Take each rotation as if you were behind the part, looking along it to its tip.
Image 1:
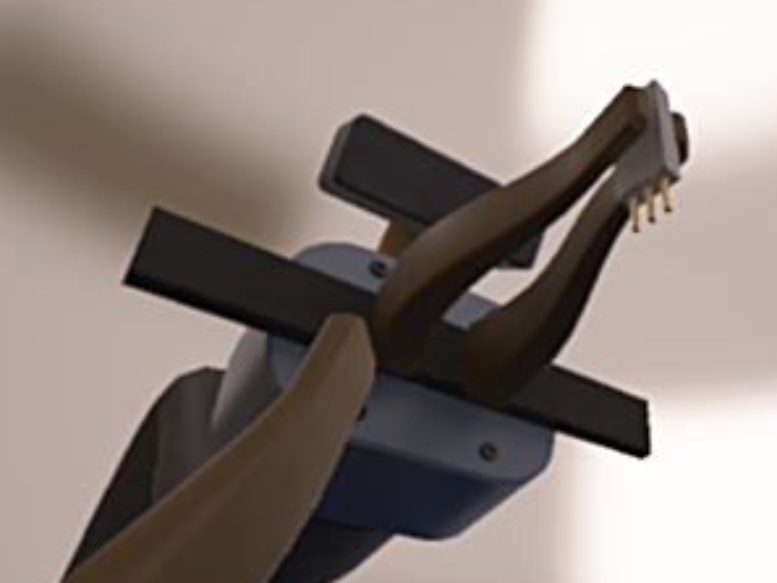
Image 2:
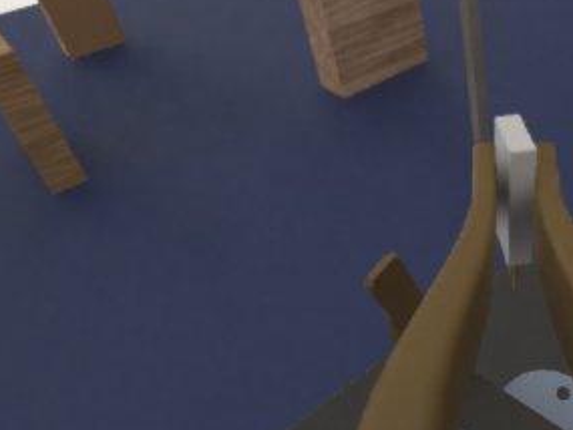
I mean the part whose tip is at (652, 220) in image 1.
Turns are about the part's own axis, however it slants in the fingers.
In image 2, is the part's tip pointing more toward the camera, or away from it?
Away
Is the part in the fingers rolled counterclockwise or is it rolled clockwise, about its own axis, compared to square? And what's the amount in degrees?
12 degrees counterclockwise
